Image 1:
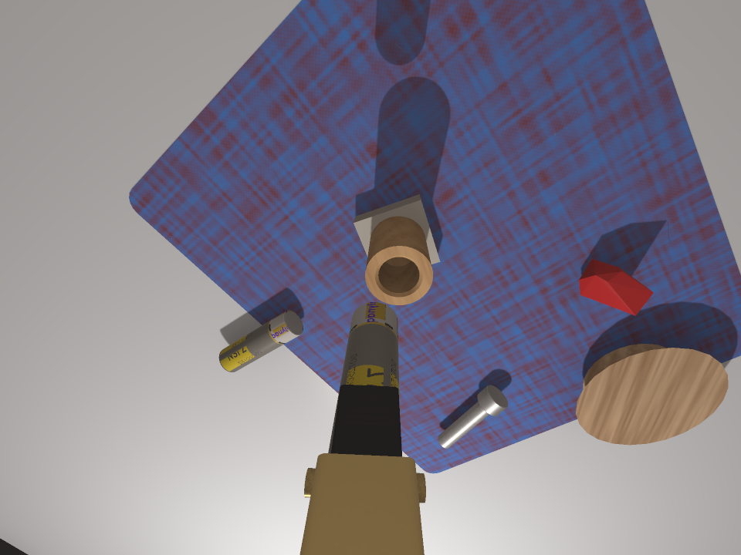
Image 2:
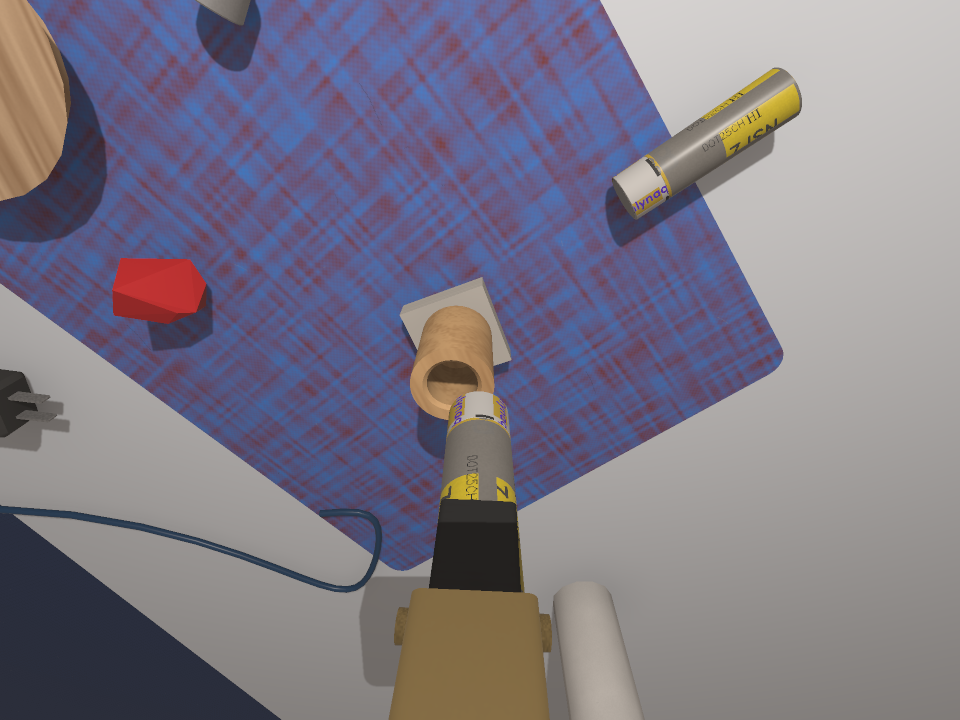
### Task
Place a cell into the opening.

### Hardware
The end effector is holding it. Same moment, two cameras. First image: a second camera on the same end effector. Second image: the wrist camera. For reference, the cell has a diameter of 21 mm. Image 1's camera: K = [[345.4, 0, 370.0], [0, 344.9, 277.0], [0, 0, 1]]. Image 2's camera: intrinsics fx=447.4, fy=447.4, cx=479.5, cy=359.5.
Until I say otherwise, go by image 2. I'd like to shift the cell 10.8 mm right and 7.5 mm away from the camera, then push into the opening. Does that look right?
Not yet. That move goes the wrong way. Move the cell 10.8 mm left and 7.5 mm away from the camera. Then guide it straight in.
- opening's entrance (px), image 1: (398, 277)
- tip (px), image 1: (374, 320)
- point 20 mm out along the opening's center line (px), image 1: (399, 297)
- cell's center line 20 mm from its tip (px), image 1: (372, 349)
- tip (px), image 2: (478, 415)
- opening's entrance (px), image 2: (452, 386)
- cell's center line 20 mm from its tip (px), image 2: (478, 453)
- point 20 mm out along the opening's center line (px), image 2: (449, 414)
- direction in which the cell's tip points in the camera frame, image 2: [0.00, -0.49, 0.87]
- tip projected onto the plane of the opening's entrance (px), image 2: (478, 372)
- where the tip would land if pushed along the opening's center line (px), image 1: (377, 287)
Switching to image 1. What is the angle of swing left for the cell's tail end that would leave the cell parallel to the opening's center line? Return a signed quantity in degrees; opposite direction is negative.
0
